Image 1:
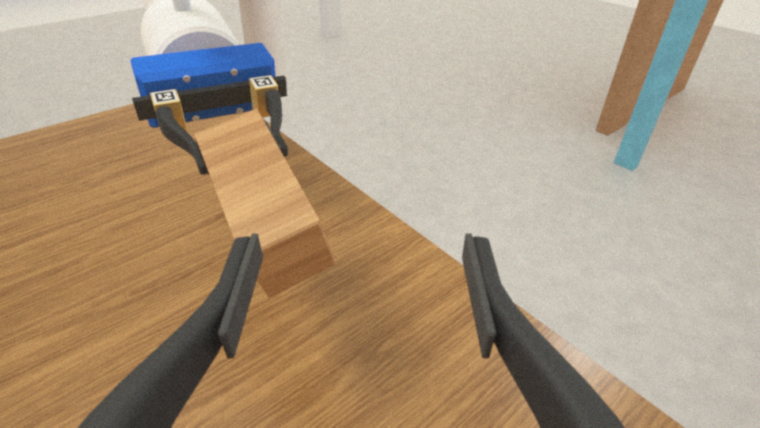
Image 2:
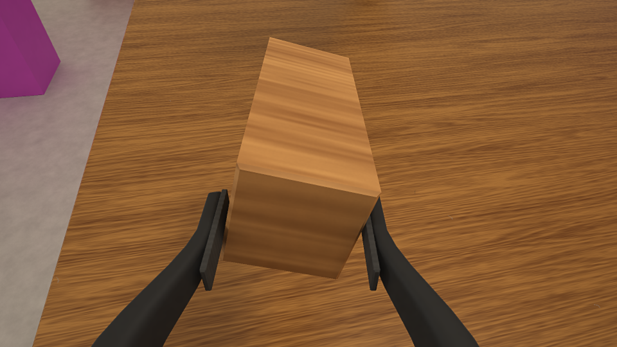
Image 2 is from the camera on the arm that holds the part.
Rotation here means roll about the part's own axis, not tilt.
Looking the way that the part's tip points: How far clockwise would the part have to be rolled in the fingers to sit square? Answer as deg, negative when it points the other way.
-14.8
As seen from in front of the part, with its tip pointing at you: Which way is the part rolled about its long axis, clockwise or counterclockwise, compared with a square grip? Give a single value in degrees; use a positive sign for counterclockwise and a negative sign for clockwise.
+14.8
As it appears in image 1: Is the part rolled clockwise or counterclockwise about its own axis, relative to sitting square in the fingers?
counterclockwise
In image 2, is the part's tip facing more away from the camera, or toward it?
away
